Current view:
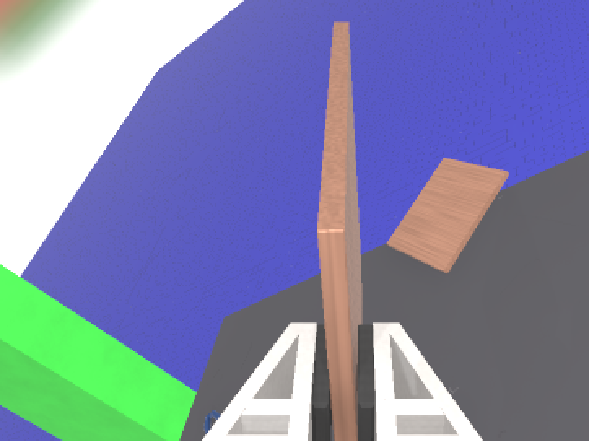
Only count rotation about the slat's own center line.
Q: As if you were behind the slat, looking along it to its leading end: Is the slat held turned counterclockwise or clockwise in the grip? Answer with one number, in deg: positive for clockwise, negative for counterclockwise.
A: -2.6
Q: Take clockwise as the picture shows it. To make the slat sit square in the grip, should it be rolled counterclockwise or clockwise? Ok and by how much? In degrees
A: clockwise, 2.6 deg
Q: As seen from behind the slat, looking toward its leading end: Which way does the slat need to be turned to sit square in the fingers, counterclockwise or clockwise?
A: clockwise
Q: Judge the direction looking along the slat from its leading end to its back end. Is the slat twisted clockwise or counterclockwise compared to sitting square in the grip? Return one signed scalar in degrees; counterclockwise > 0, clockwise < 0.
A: -2.6
